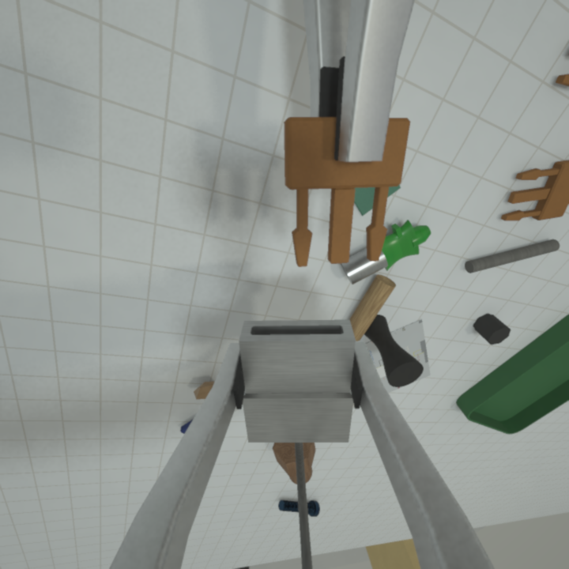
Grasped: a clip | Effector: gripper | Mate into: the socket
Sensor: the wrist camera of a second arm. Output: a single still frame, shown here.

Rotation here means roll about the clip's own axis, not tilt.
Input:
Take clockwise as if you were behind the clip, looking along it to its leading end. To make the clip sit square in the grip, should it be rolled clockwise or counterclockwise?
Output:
counterclockwise
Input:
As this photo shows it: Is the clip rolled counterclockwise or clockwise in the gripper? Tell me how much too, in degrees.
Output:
clockwise, 11 deg
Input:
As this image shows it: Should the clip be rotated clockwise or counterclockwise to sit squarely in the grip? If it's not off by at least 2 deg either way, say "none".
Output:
counterclockwise
